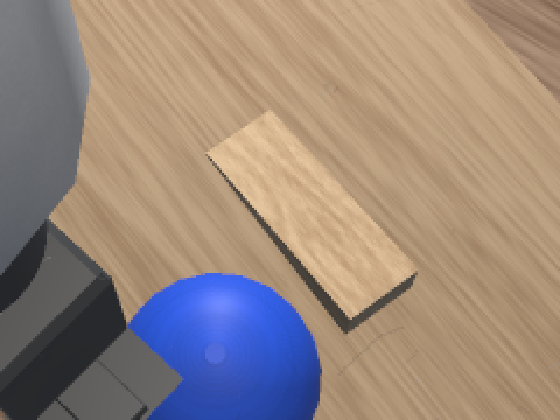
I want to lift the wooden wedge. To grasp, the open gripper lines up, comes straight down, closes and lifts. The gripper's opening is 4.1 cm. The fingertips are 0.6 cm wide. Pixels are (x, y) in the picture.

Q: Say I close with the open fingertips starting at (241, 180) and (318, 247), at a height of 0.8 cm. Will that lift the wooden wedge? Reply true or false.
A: false
